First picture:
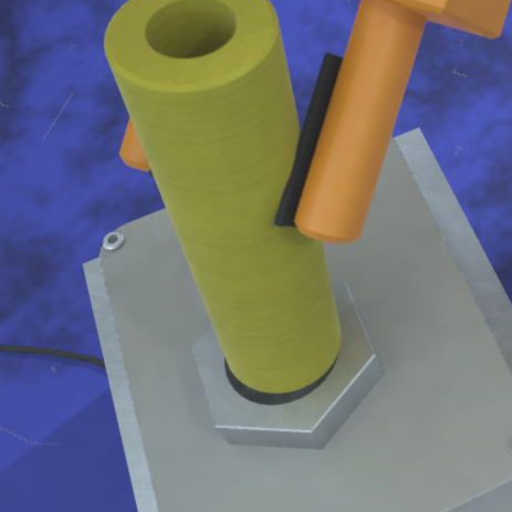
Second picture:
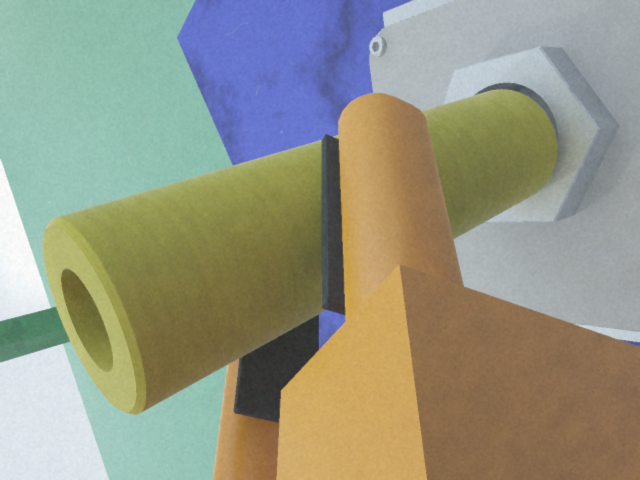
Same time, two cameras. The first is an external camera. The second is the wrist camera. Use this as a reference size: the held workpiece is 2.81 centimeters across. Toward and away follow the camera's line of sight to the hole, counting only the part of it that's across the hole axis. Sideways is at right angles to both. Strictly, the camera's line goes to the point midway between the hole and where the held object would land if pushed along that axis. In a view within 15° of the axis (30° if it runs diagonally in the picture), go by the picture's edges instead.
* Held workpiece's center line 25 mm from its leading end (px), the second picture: (441, 172)

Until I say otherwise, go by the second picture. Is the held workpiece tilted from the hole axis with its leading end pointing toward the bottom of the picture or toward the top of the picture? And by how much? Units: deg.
8 degrees up

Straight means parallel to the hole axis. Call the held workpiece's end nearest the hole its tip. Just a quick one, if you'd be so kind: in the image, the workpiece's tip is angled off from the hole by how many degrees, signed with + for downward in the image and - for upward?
-8°
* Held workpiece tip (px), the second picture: (501, 147)
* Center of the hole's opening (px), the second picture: (501, 142)
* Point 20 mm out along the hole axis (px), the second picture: (454, 149)
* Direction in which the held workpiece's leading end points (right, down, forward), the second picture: [0.72, -0.32, 0.61]
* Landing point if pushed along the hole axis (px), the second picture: (505, 146)

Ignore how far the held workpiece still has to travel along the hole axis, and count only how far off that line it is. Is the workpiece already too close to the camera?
Yes

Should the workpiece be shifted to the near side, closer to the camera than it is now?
No
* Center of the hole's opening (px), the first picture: (282, 350)

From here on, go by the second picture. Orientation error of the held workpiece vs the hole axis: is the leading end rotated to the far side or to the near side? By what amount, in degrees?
1 degree to the near side
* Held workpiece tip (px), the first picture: (283, 341)
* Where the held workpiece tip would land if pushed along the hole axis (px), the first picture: (285, 344)
